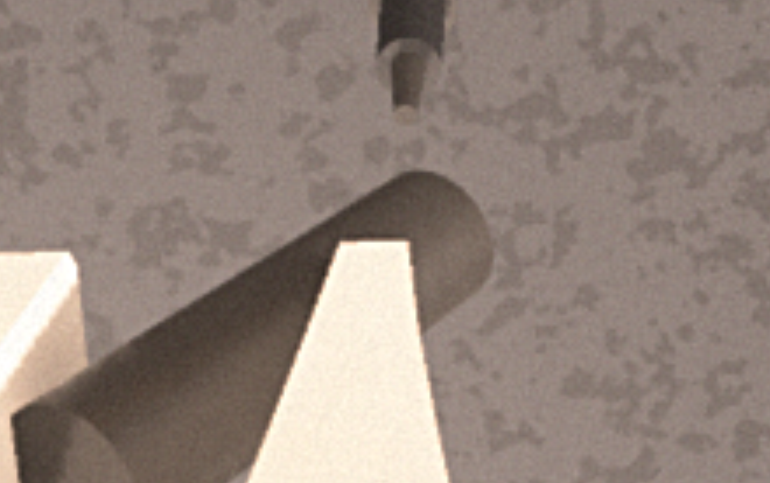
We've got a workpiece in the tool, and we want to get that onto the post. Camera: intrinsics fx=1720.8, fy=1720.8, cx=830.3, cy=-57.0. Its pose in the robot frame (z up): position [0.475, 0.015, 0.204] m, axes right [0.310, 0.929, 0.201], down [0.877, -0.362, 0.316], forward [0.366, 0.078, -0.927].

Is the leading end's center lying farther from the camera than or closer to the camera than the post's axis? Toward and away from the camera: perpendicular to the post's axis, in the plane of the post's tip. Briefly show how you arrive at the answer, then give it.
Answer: Leading end at [435, 235], post at [405, 115]
Gap along the axis ≈ 13.2 mm
Pushed straight on, it lands at [437, 156]
Its miss has a component of 40.7 px farther from the camera
Scale that way ≈ 11.52 px/mm
Offset = 40.7 / 11.52 = 3.5 mm
Answer: farther
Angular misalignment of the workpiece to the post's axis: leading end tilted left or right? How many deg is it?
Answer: 35° right
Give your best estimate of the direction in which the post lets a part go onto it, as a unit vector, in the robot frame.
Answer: [0.00, 0.00, -1.00]
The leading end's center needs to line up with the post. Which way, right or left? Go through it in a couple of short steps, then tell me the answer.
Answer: Leading end at [435, 235], post at [405, 115]
Gap along the axis ≈ 13.2 mm
Pushed straight on, it lands at [437, 156]
Its miss has a component of 34.0 px right
Scale that way ≈ 12.92 px/mm
Offset = 34.0 / 12.92 = 2.6 mm
Answer: left
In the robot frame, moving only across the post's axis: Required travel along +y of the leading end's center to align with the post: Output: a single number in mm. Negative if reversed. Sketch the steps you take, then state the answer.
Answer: Move right ≈ -2.6 mm, along [0.42, 0.91, 0.00]
Move farther from the camera ≈ -3.5 mm, along [0.91, -0.42, 0.00]
y: -2.6 × 0.91 + -3.5 × -0.42 = -0.9 mm
Answer: -0.9
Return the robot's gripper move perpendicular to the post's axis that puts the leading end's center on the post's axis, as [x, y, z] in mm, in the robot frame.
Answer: [-4.3, -0.9, 0.0]
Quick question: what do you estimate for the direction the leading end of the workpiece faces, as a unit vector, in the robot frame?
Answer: [0.22, 0.53, -0.82]
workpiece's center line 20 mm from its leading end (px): [245, 366]
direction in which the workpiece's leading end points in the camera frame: [0.39, -0.26, 0.88]
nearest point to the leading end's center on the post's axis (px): [400, 190]
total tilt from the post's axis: 35°
